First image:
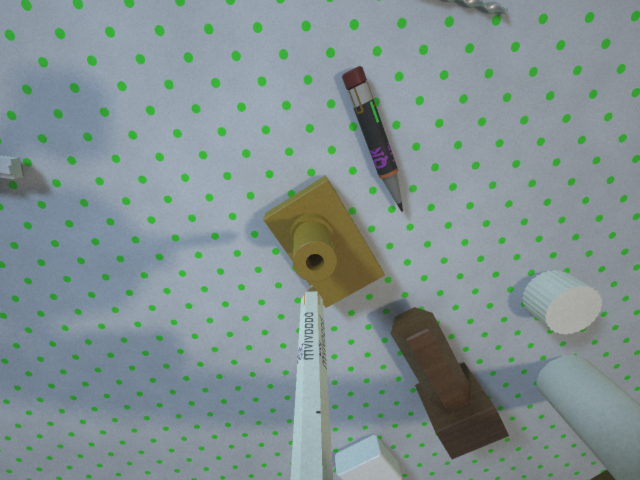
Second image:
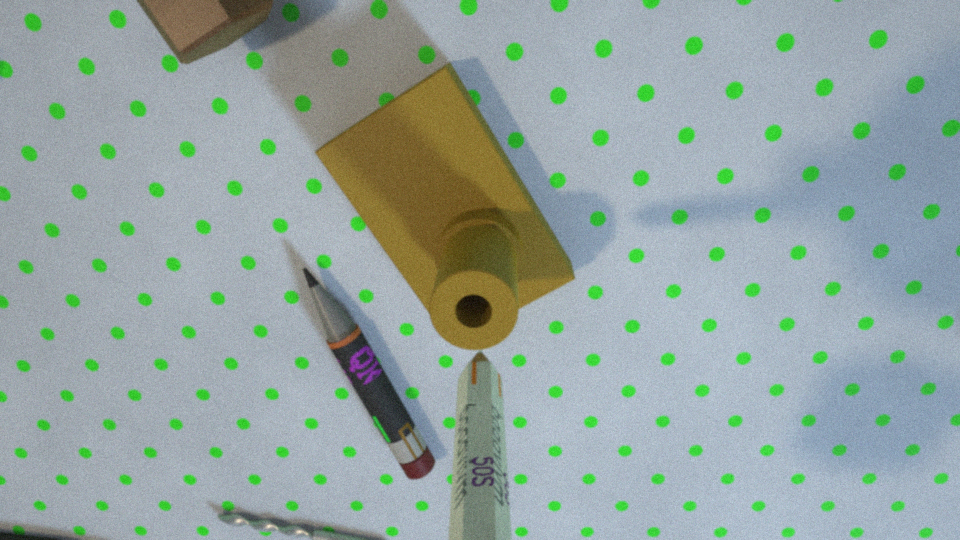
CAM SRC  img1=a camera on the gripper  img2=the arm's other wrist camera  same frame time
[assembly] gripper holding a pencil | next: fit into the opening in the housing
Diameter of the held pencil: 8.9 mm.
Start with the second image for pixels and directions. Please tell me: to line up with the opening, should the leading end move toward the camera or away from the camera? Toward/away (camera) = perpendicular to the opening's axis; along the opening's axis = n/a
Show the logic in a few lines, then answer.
The second image: leading end at (480, 352), opening at (473, 311)
The first image: leading end at (311, 286), opening at (315, 262)
Let g be the gap along the axis, d the offset away from the second image's camera, and s the offset to the right in the second image
s ≈ 2.4 mm
In the second image it looks 8.7 mm out along the axis: 0.44 g + 0.9 d - 0.02 s = 8.7
In the first image it looks 10.4 mm out along the axis: 0.42 g - 0.89 d - 0.18 s = 10.4
Solving: g = 22.8 mm, d = -1.4 mm
Answer: away
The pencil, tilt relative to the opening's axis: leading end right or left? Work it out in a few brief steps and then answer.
Leading end at (480, 352)
50 mm back along its center line: (480, 517)
If it were straight, that would be at (466, 520)
The difference has a component of 13.3 px right
At about 6.83 px/mm, that's 13.3 / 6.83 = 1.9 mm
Its back end leans asin(1.9 / 50) = 2° that way, so its leading end points left
Answer: left
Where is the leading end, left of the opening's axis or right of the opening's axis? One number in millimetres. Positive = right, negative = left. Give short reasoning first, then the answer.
Leading end at (480, 352), opening at (473, 311)
Gap along the axis ≈ 22.9 mm
Pushed straight in, it lands at (483, 307)
Its miss has a component of 9.7 px right
Scale that way ≈ 4.0 px/mm
Offset = 9.7 / 4.0 = 2.4 mm
Answer: 2.4
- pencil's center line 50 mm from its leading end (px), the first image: (311, 369)
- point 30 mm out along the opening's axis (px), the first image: (318, 292)
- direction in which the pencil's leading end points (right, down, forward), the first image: [0.00, -0.37, 0.93]
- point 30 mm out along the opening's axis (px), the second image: (466, 374)
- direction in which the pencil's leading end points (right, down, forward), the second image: [0.00, -0.37, 0.93]
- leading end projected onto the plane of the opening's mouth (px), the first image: (310, 264)
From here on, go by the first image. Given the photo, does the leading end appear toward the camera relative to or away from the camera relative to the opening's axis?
away
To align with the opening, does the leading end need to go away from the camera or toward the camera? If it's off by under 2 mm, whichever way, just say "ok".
ok
